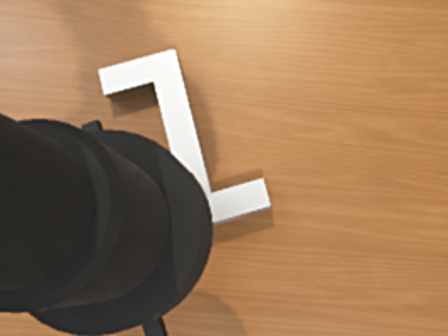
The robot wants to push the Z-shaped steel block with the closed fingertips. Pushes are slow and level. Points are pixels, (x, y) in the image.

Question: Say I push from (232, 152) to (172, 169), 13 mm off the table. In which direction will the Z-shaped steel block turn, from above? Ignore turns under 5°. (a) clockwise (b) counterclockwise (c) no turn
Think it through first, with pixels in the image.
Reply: In the image, it goes mostly left.
The center of mass is at (184, 138).
The push's line passes below the center of mass.
Pushing left, below the center of mass, turns it clockwise.
Answer: a
